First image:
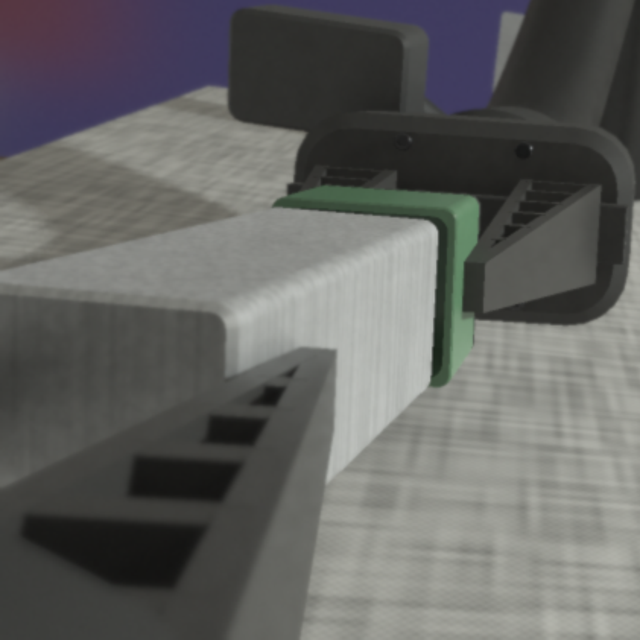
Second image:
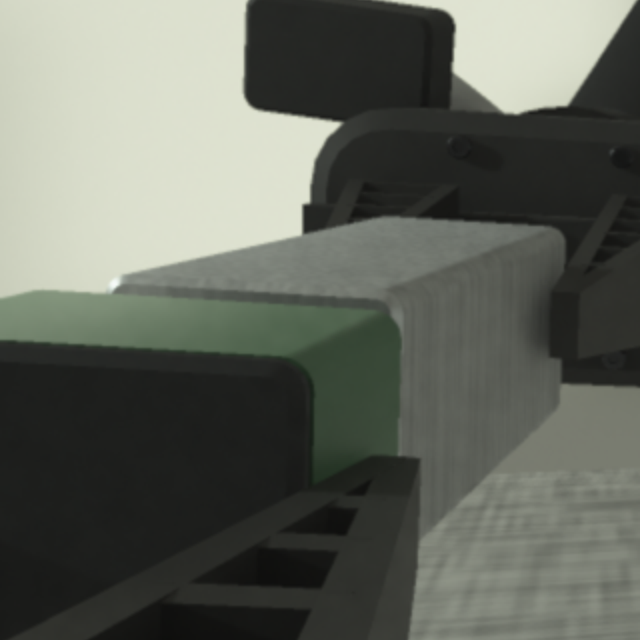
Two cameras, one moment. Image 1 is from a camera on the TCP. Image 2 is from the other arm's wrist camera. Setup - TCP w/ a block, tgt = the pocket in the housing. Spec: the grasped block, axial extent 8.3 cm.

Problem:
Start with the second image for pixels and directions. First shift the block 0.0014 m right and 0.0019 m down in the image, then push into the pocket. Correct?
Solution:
Not yet. Swing the block's rear end 3° left, pivoting on its tip. Then make that move, and push it straight in.
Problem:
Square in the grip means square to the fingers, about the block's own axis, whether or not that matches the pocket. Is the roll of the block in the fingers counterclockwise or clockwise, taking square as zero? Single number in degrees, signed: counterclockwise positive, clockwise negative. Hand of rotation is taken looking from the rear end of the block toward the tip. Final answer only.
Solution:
0
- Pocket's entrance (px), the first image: (362, 293)
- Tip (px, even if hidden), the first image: (349, 299)
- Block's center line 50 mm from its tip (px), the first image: (225, 365)
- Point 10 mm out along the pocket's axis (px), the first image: (348, 303)
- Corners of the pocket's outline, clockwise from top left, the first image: (280, 206), (448, 217), (441, 379), (276, 369)
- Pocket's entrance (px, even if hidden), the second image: (209, 482)
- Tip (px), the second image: (250, 428)
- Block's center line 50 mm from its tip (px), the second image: (402, 350)
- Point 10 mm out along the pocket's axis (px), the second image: (247, 457)
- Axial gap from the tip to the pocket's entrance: 0.0153 m
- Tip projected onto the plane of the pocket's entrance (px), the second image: (192, 462)
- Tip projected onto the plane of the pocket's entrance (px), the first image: (370, 285)
